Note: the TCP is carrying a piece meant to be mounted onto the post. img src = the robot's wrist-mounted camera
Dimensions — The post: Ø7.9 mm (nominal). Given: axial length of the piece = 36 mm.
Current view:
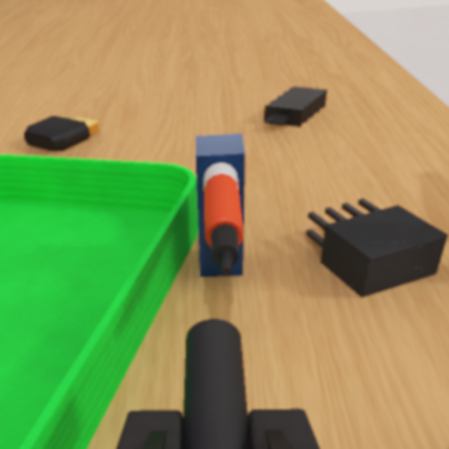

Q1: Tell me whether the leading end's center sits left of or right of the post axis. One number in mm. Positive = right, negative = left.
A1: -3.8

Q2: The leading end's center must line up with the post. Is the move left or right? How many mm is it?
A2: right, 3.8 mm

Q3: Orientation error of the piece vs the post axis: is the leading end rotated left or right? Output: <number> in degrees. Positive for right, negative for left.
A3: 0
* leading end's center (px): (213,339)
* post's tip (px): (226,271)
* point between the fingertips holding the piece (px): (215,426)
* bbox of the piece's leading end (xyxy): [185, 317, 241, 359]
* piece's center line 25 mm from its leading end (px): (215,428)
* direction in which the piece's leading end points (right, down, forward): [0.05, -0.63, 0.77]
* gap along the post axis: 26.6 mm
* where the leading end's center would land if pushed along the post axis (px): (211,271)
